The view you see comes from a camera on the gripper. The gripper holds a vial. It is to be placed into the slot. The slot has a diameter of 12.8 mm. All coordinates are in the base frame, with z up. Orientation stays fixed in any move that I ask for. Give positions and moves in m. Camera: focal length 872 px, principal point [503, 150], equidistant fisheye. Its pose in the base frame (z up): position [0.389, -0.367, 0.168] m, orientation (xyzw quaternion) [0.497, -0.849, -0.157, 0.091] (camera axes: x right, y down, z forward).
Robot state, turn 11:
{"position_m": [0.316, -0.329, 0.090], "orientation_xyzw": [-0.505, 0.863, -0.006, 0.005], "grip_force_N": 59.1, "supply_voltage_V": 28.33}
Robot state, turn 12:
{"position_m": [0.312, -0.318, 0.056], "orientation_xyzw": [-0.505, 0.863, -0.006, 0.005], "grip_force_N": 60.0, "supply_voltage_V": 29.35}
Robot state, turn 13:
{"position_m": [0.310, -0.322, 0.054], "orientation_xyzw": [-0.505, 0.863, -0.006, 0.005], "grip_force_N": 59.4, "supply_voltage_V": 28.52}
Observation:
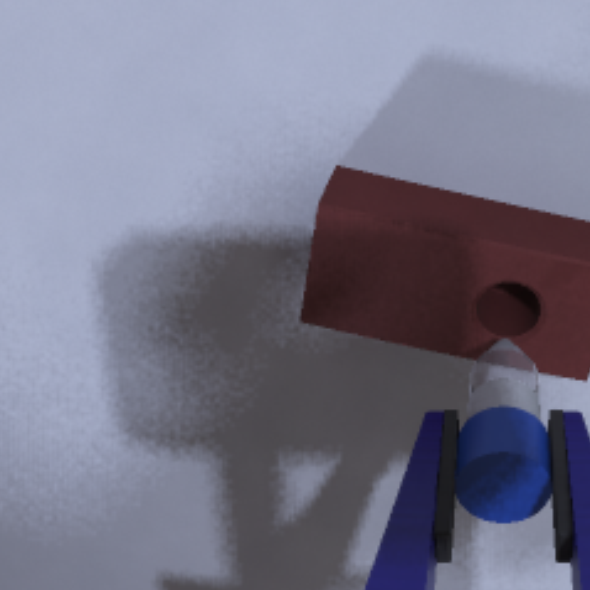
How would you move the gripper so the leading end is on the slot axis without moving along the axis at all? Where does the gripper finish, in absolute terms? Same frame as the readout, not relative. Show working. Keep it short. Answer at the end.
Now at [0.310, -0.322, 0.054]
Move by [0.002, -0.002, 0.000]
x: 0.310 + 0.002 = 0.312
y: -0.322 - 0.002 = -0.324
z: 0.054 + 0.000 = 0.054
So: [0.312, -0.324, 0.054]
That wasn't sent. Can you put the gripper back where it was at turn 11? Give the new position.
[0.316, -0.329, 0.090]
